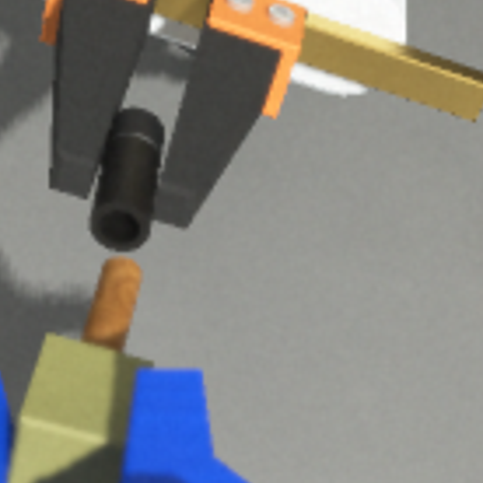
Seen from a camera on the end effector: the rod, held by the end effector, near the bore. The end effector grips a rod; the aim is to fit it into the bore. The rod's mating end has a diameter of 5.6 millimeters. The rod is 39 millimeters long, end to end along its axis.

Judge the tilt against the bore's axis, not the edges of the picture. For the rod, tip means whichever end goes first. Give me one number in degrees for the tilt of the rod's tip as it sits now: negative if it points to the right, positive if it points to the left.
-3°
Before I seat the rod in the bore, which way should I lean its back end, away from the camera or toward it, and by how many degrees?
Away from the camera, by 4 degrees.
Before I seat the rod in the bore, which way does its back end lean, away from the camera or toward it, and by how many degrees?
Toward the camera, by 4 degrees.
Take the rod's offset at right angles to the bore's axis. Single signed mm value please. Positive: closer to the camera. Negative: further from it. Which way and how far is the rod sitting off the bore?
4.0
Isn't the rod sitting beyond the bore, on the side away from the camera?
No
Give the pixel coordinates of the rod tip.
(122, 273)
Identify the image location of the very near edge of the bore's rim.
(122, 211)
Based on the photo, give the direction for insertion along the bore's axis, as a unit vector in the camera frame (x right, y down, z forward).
[0.01, -0.74, 0.67]
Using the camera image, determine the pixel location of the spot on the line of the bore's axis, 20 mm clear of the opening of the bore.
(103, 317)
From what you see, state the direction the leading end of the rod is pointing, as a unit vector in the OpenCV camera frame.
[0.05, -0.68, 0.73]
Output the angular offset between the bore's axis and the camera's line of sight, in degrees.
38 deg
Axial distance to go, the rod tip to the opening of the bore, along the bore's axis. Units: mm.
15.1 mm
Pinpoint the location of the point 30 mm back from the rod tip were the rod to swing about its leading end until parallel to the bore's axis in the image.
(94, 435)
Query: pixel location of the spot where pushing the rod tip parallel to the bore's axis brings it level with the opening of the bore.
(133, 207)
